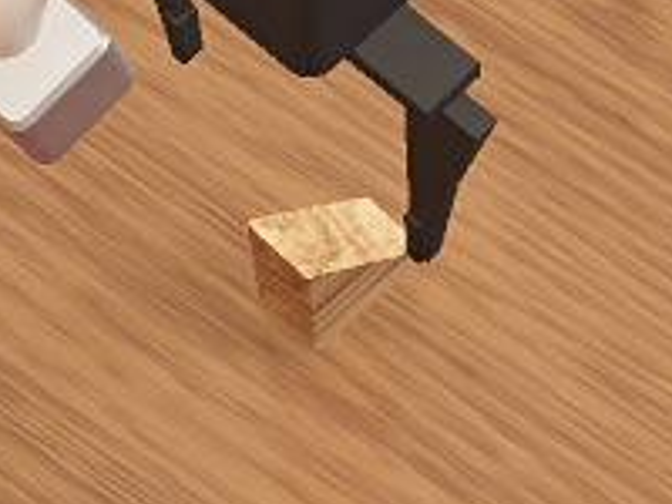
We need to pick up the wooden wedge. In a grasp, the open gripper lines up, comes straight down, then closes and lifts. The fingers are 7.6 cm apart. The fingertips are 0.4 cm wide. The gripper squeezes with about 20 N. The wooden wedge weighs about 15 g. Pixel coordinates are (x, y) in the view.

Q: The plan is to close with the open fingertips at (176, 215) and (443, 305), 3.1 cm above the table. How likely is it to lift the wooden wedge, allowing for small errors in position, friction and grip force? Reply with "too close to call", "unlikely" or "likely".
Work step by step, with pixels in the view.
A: Way in: clear.
The fingers overlap it by 1.5 cm from their tips.
Width at the pads: 2.6 cm
Once gripped, the pads press on it about 10° from head-on.
Weight: about 15 g
Center of mass: (324, 265), 0.8 cm horizontally from the middle of where it's gripped
The pads can hold that.
Answer: likely
